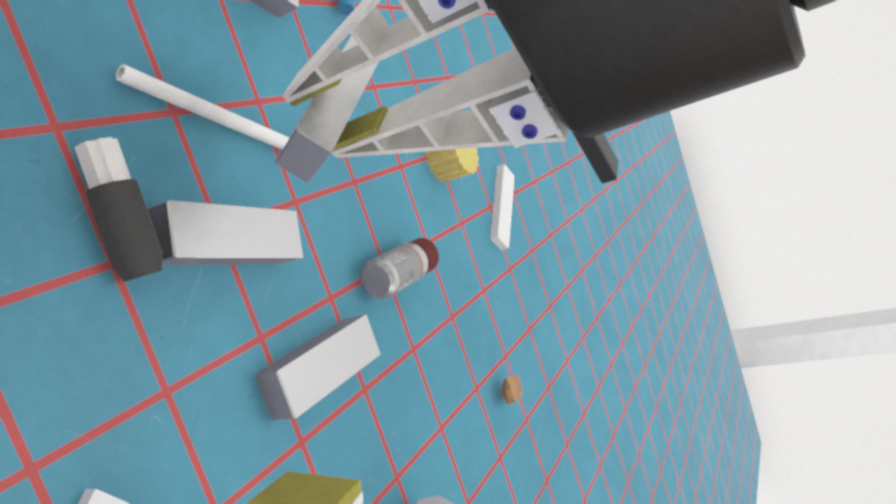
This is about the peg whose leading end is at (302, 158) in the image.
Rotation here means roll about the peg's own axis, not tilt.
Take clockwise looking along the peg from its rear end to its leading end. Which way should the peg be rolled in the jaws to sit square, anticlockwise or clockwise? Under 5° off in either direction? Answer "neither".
Anticlockwise
